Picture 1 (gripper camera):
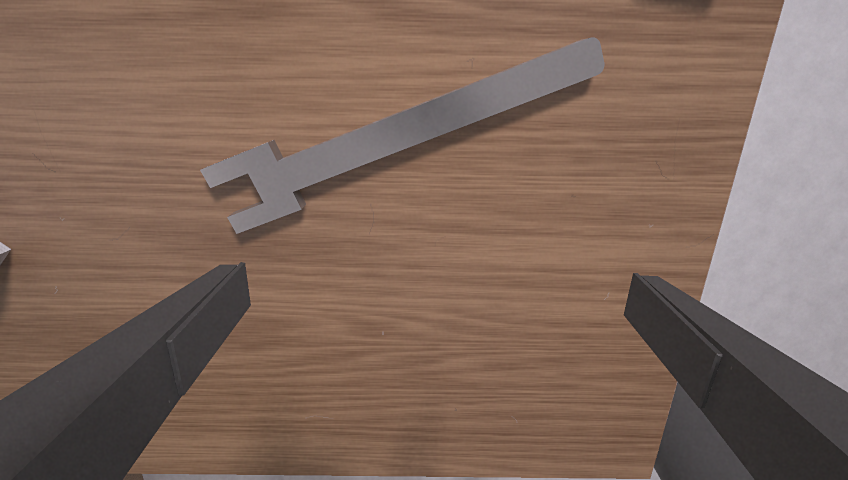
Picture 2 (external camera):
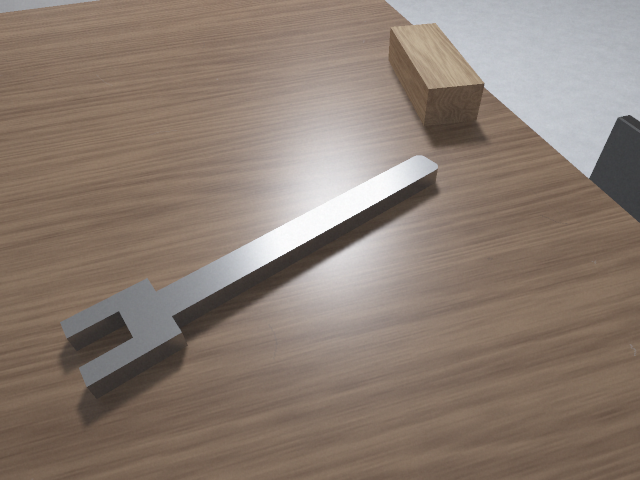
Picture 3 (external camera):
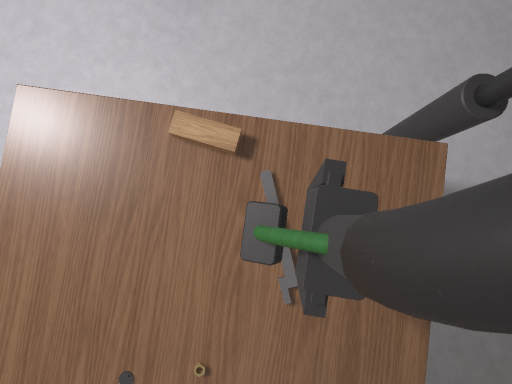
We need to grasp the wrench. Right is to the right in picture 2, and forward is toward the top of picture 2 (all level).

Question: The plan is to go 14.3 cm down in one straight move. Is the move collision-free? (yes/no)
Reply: yes
